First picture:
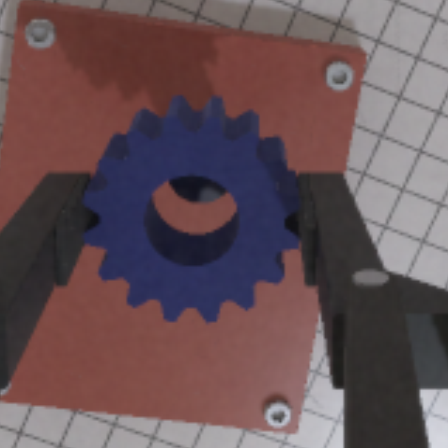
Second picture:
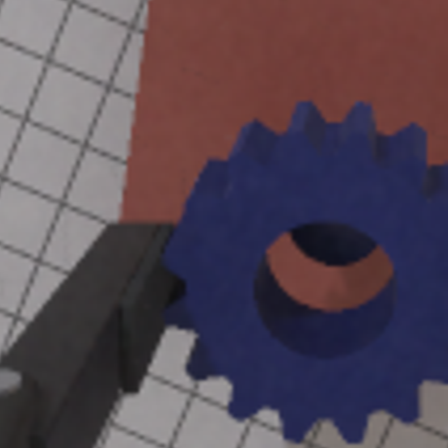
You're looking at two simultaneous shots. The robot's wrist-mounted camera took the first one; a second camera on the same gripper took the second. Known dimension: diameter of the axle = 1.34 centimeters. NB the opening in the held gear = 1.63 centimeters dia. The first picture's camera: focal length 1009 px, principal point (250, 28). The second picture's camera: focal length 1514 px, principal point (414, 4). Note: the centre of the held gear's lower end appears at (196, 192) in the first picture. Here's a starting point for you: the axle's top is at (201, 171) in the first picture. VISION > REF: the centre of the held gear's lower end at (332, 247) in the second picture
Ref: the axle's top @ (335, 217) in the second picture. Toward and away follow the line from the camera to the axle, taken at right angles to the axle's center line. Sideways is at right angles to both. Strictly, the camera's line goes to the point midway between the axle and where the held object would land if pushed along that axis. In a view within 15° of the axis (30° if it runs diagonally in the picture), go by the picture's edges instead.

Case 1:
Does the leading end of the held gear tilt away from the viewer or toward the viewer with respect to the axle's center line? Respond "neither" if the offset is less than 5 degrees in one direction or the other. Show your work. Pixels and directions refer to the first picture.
If it were straight, the held gear would be seen about 20° from end-on
It's seen about 19° from end-on
Its back end leans 20 - 19 = 1° toward the viewer, so its leading end points away from the viewer
Answer: neither

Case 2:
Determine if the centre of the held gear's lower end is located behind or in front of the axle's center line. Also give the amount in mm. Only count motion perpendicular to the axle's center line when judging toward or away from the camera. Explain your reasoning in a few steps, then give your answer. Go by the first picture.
The first picture: leading end at (196, 192), axle at (201, 171)
The second picture: leading end at (332, 247), axle at (335, 217)
Let g be the gap along the axis, d the offset away from the first picture's camera, and s the offset to the right in the first picture
s ≈ -1.0 mm
In the first picture it looks 3.7 mm out along the axis: 0.32 g + 0.95 d + 0.01 s = 3.7
In the second picture it looks 3.5 mm out along the axis: 0.3 g - 0.88 d + 0.38 s = 3.5
Solving: g = 12.3 mm, d = -0.2 mm
Answer: 0.2 mm in front

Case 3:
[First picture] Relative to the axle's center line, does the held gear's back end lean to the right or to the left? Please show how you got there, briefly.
Leading end at (196, 192)
10 mm back along its center line: (193, 210)
If it were straight, that would be at (197, 211)
The difference has a component of 3.5 px to the left
At about 5.71 px/mm, that's 3.5 / 5.71 = 0.6 mm
Its back end leans asin(0.6 / 10) = 3° that way, so its leading end points to the right
Answer: Left

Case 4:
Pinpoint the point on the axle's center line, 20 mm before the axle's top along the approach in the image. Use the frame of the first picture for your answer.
(202, 208)

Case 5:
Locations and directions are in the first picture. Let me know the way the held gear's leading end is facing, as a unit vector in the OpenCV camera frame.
[0.00, -0.16, 0.99]

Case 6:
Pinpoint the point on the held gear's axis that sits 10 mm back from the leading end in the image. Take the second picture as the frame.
(328, 274)

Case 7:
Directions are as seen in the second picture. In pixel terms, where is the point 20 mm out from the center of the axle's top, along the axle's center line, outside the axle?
(316, 264)

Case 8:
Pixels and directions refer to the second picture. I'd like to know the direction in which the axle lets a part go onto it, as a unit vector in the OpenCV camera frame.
[0.06, -0.14, 0.99]

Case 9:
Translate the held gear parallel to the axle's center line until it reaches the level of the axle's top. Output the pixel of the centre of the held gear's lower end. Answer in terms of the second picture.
(343, 219)

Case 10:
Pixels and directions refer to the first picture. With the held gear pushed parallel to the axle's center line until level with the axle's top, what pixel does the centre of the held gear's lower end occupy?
(196, 170)
